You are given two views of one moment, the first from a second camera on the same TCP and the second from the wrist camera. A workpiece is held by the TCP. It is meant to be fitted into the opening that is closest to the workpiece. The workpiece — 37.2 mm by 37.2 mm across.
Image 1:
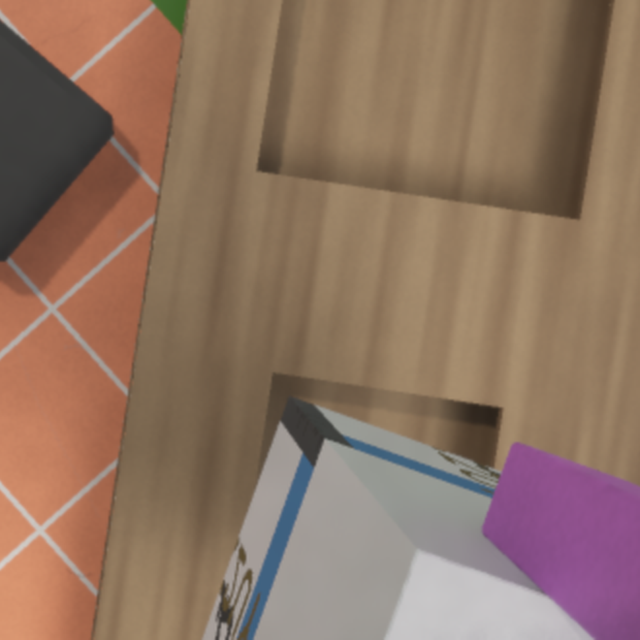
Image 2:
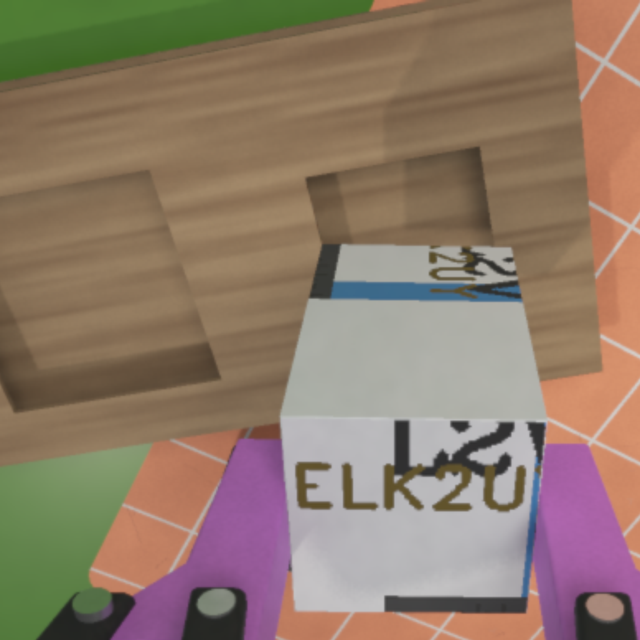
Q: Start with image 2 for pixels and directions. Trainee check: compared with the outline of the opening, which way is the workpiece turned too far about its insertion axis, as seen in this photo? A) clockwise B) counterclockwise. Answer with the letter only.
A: A
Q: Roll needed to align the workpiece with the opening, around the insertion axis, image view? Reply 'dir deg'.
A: ccw 11
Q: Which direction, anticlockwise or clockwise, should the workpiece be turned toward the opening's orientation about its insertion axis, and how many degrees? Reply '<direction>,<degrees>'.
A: anticlockwise,11
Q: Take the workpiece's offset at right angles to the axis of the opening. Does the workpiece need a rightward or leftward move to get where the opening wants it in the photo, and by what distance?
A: Leftward, 1.5 mm
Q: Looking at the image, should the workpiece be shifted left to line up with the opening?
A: Yes
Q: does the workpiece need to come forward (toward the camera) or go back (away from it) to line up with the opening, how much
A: forward, 6.9 mm
